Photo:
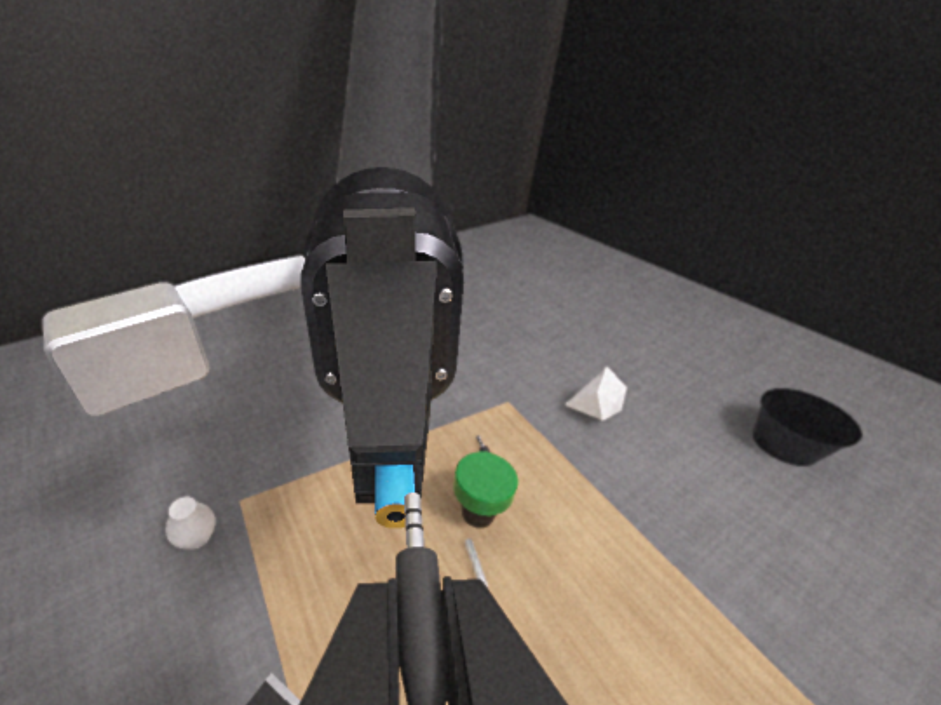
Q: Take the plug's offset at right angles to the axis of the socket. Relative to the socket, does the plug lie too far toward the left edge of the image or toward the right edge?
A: It lies too far toward the right edge.

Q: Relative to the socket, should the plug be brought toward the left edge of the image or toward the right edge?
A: It should be brought toward the left edge.

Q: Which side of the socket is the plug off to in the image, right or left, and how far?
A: Right, 3.8 mm

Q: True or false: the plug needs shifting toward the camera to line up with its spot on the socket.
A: False

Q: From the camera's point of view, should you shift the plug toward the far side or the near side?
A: The far side

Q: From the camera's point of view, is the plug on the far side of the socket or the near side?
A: The near side
